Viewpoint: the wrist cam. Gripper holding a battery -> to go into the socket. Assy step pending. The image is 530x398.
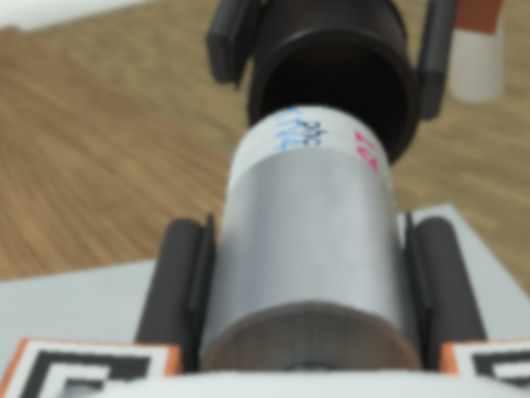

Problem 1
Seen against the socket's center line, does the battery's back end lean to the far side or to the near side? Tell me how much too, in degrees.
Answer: far side, 0.9°
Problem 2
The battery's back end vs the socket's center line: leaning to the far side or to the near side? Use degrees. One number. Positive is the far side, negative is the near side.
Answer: 0.9
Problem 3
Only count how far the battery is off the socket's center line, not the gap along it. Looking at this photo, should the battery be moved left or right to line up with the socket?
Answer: It should be moved right.
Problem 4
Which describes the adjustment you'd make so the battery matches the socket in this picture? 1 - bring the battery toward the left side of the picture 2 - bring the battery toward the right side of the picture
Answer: 2
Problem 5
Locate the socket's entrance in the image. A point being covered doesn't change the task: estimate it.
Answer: (334, 110)
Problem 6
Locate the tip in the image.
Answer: (310, 177)
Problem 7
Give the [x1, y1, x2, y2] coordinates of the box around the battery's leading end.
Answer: [231, 106, 388, 242]
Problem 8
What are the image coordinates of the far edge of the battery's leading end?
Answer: (313, 243)
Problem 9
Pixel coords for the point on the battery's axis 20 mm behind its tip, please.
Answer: (310, 245)
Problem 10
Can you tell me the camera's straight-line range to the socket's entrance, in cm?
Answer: 16.2 cm
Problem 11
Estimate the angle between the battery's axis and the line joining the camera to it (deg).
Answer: 29.2°
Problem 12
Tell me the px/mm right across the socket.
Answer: 5.2
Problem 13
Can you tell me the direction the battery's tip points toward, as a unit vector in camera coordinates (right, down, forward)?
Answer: [-0.02, -0.34, 0.94]
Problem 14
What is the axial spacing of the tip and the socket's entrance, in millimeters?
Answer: 27 mm
